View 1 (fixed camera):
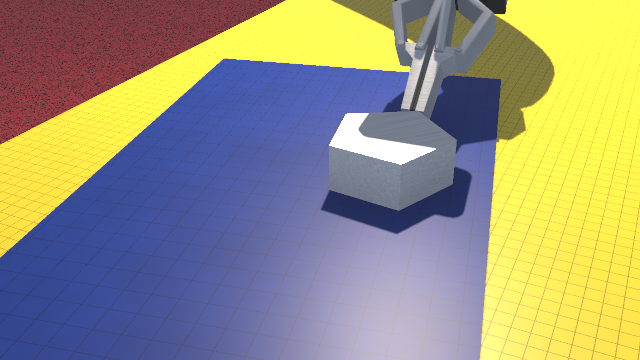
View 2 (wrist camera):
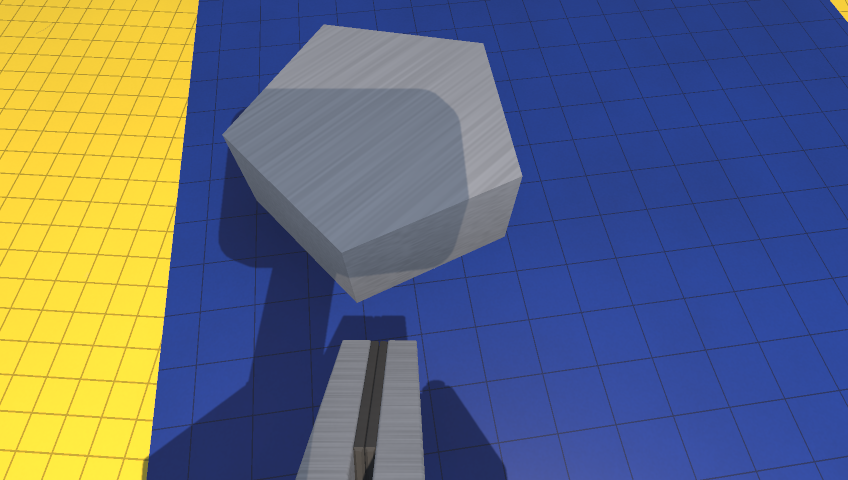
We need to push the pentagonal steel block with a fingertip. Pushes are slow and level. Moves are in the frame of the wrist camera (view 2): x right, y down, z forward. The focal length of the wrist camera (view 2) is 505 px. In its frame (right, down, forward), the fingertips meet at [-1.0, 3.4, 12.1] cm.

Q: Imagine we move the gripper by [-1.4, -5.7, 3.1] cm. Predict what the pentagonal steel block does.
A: It slides, and turns clockwise by about 30° (seen from above).
